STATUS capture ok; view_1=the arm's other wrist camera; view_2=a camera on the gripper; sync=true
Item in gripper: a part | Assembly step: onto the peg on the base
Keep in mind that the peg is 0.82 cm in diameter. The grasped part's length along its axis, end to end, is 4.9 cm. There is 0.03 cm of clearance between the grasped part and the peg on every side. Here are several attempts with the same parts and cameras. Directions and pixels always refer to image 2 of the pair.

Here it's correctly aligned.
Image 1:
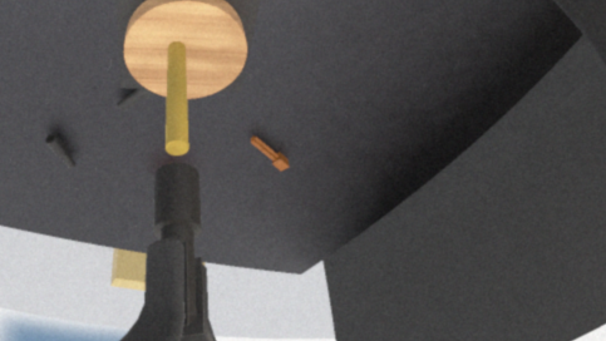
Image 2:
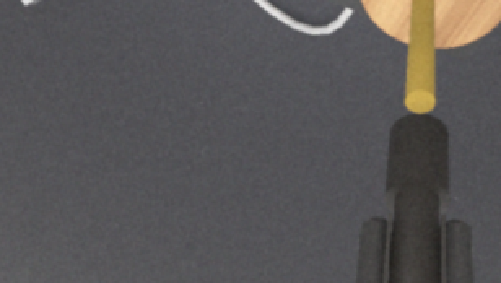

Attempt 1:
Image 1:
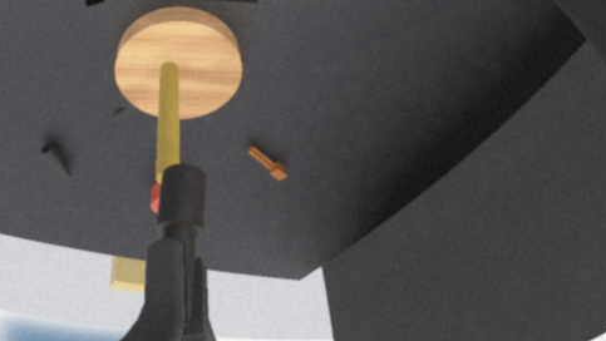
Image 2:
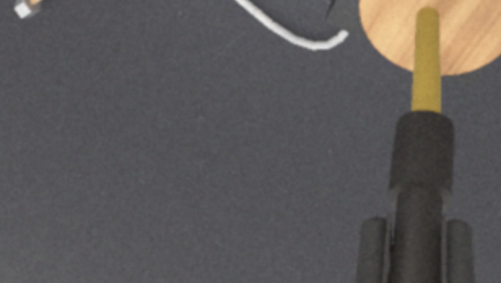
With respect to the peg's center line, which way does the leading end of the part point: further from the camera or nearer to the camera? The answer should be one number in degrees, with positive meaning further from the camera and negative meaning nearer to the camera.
-4

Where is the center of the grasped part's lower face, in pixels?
(425, 129)

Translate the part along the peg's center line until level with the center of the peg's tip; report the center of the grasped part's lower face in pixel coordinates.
(425, 125)

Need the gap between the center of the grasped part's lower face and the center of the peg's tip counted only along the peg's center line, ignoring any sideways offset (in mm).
1.2

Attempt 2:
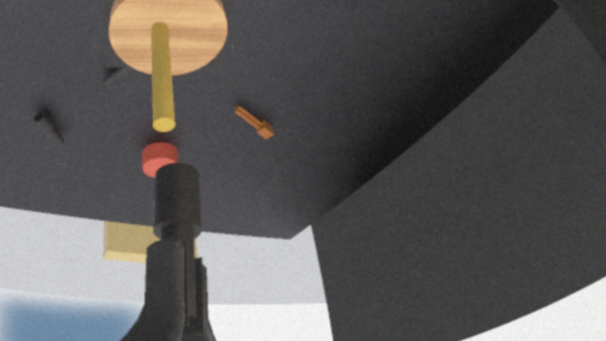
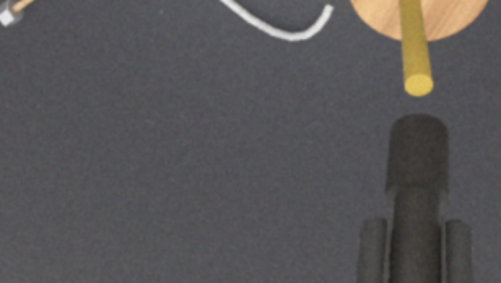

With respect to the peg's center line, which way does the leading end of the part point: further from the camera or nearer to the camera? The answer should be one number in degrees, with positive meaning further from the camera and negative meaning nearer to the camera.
0

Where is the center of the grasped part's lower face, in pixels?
(419, 133)

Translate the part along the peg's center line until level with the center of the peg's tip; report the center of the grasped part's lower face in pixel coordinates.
(413, 72)

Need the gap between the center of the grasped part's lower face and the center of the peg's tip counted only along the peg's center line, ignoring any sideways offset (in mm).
24.8

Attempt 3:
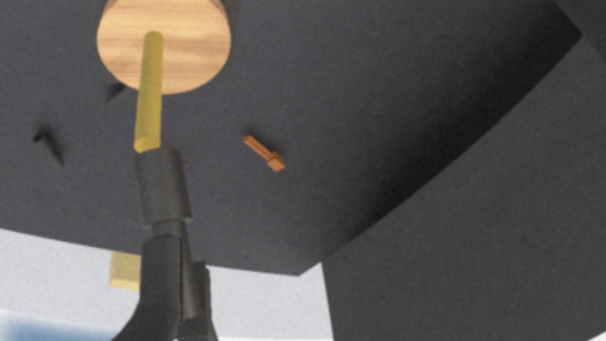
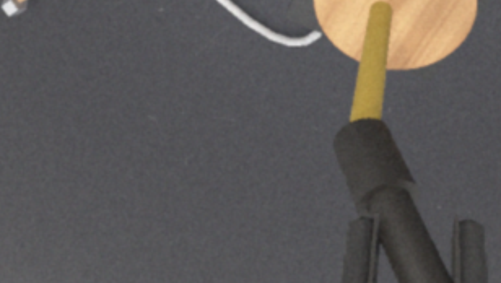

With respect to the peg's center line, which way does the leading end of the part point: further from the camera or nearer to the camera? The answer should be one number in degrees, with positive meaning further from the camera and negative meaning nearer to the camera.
4

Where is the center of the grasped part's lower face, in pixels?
(361, 139)

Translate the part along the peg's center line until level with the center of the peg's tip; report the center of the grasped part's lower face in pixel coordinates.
(363, 124)

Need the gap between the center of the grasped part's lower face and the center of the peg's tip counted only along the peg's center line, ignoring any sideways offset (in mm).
5.2

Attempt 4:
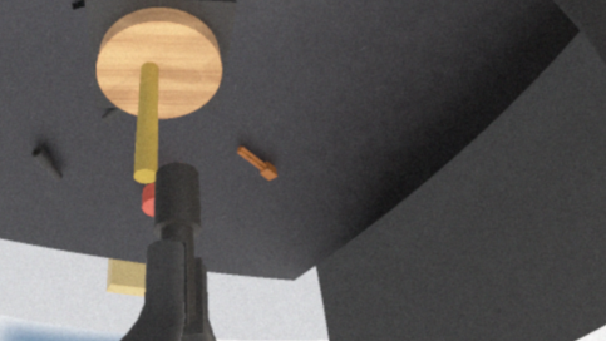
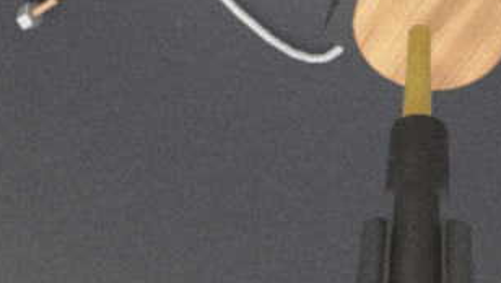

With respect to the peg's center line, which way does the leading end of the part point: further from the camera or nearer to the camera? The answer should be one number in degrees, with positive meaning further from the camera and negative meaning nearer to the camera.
-1

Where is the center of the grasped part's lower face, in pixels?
(419, 133)

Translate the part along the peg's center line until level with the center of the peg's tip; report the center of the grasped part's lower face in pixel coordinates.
(419, 126)

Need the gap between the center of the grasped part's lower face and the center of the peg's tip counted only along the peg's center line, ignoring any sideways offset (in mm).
2.9
